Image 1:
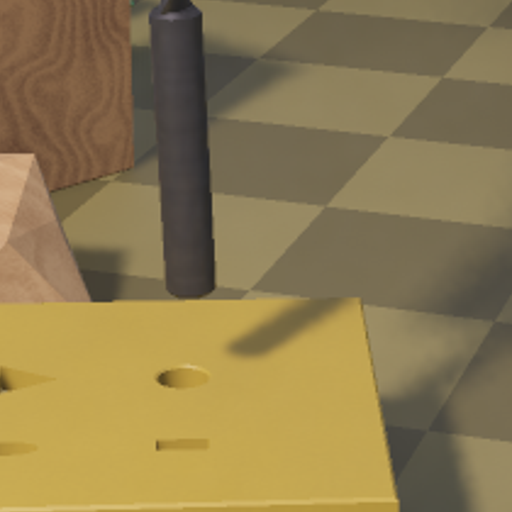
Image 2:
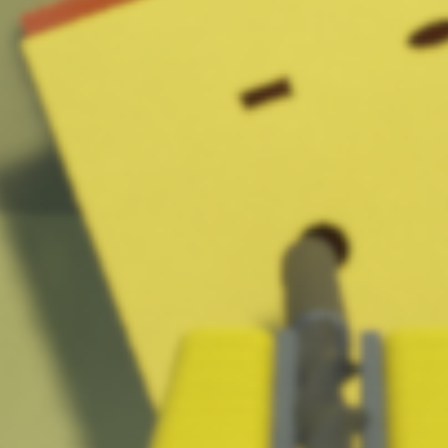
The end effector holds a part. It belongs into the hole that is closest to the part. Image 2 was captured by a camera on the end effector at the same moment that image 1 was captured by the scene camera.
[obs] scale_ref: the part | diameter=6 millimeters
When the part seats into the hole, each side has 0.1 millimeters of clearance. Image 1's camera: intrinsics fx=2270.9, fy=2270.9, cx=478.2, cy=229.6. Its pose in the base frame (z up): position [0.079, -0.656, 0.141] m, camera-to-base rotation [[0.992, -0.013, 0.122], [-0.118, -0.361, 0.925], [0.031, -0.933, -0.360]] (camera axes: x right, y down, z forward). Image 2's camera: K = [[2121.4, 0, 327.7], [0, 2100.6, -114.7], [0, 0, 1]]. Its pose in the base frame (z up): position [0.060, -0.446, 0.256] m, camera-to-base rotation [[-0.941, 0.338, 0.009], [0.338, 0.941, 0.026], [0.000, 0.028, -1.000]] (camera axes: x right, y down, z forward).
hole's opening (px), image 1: (183, 376)
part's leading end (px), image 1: (191, 291)
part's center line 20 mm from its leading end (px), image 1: (182, 132)
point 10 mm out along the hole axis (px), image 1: (181, 300)
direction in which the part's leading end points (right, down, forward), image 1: [0.01, 0.94, 0.35]
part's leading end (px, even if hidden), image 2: (307, 264)
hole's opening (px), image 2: (322, 251)
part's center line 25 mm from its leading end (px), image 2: (316, 320)
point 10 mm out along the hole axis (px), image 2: (322, 269)
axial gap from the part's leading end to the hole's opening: 11.8 mm
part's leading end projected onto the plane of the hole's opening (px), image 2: (308, 242)
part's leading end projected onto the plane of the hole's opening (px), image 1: (192, 381)

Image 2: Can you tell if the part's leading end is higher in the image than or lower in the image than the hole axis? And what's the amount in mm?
1.0 mm higher

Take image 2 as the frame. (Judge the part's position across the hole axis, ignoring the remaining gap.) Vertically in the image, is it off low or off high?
High

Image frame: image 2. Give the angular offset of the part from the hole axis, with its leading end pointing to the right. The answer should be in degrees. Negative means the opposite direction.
-2

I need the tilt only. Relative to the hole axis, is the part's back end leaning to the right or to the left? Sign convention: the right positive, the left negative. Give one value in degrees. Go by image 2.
2
